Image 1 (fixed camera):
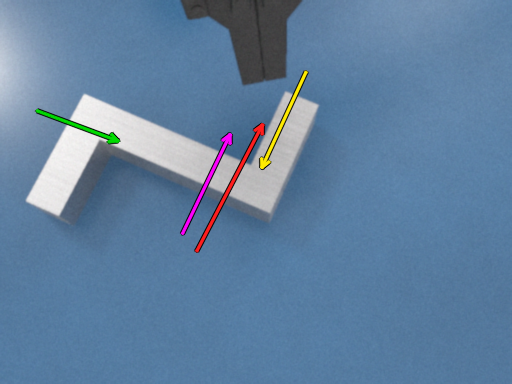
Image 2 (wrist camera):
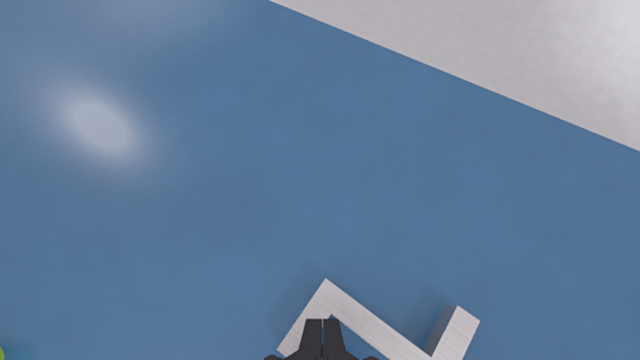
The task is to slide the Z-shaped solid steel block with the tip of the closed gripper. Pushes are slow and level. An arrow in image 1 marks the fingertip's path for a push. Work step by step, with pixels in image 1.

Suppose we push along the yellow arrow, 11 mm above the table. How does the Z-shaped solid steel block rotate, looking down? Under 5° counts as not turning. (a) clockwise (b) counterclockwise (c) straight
Center of mass: (178, 159)
Path: (305, 72) to (261, 167)
Looking along the push, its line passes 44 mm left of the center of mass.
Pushing on the left turns it clockwise.
Answer: a
